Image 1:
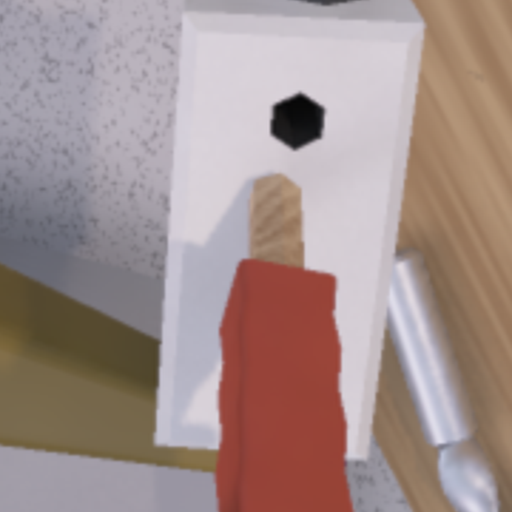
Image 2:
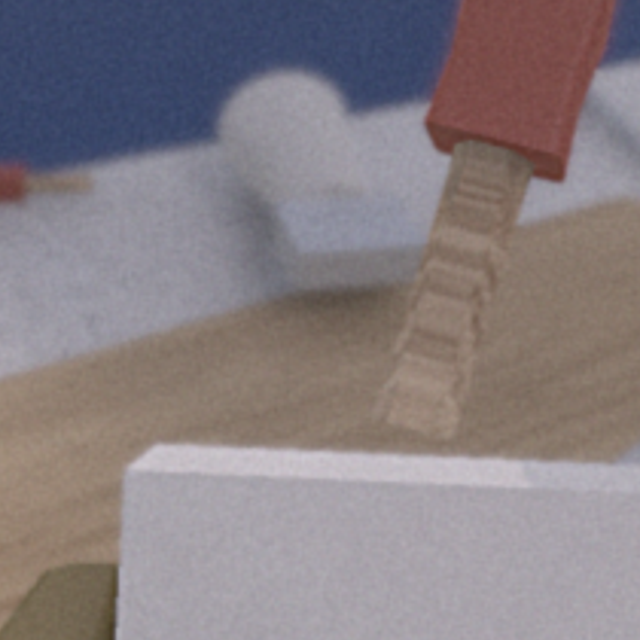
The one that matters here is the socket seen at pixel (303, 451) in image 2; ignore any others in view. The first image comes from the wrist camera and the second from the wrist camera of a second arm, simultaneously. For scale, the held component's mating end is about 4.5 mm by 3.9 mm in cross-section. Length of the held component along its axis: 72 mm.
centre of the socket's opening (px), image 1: [297, 121]
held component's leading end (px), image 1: [274, 193]
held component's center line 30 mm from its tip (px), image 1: [279, 431]
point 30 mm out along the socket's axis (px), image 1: [319, 246]
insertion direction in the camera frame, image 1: [0.09, -0.42, 0.90]
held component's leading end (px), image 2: [411, 429]
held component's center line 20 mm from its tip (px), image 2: [518, 79]
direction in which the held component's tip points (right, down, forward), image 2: [-0.29, 0.96, -0.03]
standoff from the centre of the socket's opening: 1.4 mm
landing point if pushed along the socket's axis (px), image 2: [410, 456]
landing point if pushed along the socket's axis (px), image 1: [274, 188]

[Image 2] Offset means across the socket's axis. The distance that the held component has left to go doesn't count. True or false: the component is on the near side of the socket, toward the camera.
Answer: True

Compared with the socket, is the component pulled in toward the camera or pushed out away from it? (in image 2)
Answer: Pulled in

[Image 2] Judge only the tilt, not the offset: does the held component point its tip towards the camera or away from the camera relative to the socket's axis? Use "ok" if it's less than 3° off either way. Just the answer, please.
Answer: ok

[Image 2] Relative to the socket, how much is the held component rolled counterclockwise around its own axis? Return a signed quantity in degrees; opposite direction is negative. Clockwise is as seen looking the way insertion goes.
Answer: -9

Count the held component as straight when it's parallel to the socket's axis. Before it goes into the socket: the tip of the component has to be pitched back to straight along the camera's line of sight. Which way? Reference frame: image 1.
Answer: Away from the lens

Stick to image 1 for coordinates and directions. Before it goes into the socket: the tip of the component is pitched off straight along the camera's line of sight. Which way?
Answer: Toward the lens
